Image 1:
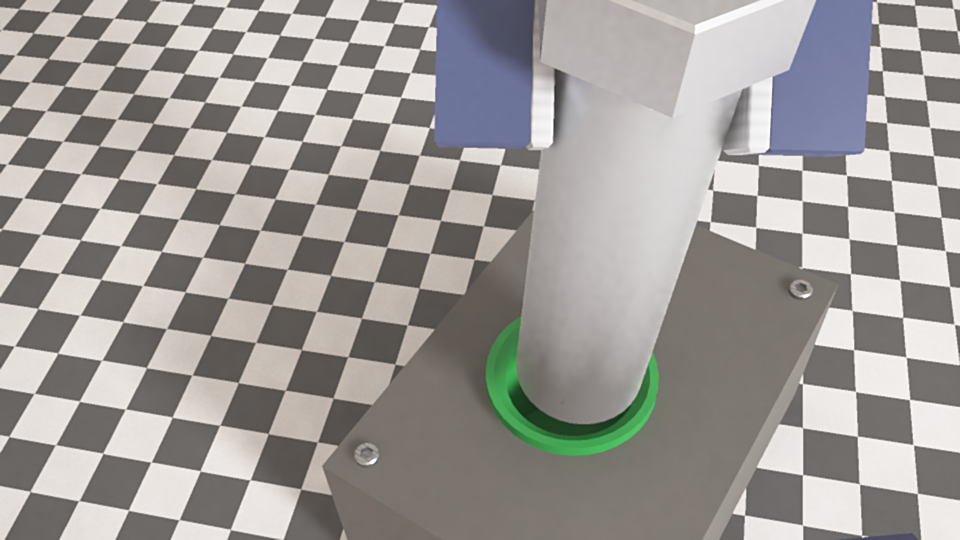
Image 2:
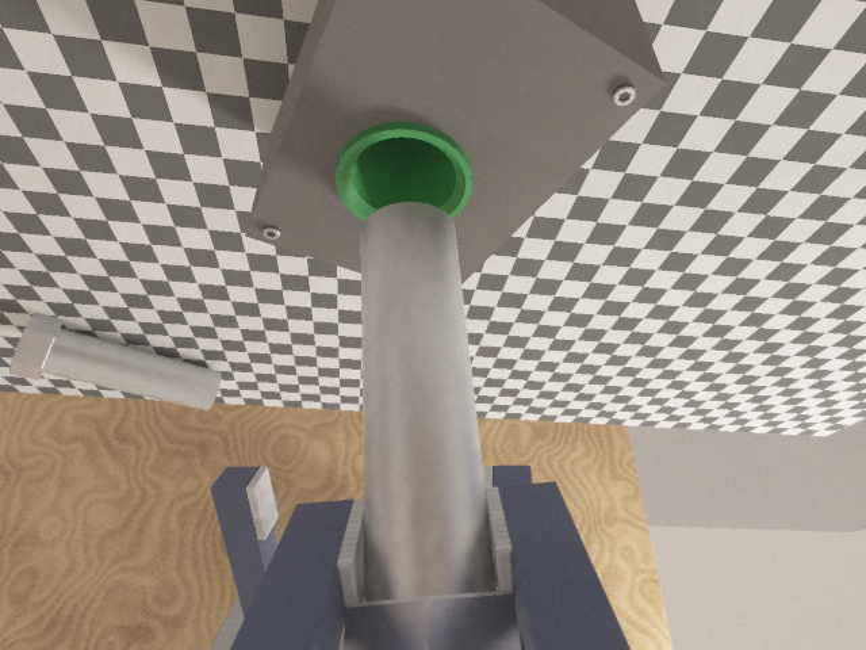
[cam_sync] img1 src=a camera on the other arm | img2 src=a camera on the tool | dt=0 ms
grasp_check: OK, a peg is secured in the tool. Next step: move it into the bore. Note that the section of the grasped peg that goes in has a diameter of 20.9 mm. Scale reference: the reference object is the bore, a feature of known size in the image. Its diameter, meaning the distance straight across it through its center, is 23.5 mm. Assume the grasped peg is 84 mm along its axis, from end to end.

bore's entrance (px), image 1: x=571, y=371
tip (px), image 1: x=578, y=366
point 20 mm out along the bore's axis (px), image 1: x=575, y=302
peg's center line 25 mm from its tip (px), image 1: x=598, y=280
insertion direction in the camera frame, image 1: [0.04, 0.64, 0.77]
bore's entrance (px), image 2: x=404, y=186
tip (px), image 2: x=408, y=233
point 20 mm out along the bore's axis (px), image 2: x=401, y=256
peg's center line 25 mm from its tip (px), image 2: x=414, y=333
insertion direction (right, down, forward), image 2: [0.00, -0.85, 0.53]
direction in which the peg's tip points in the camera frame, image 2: [-0.07, -0.88, 0.47]
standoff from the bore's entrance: 9 mm
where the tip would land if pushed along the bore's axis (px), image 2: x=409, y=203
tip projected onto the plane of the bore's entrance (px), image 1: x=576, y=397
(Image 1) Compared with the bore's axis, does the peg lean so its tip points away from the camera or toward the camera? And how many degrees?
4° away
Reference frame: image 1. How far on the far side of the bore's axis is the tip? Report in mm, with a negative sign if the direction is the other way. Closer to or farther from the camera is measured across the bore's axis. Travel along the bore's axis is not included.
-5
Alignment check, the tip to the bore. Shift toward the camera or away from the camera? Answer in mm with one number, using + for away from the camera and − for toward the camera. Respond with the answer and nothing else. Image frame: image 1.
5
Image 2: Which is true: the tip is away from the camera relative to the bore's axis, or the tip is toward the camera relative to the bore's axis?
away
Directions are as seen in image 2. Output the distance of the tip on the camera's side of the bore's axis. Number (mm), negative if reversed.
-5
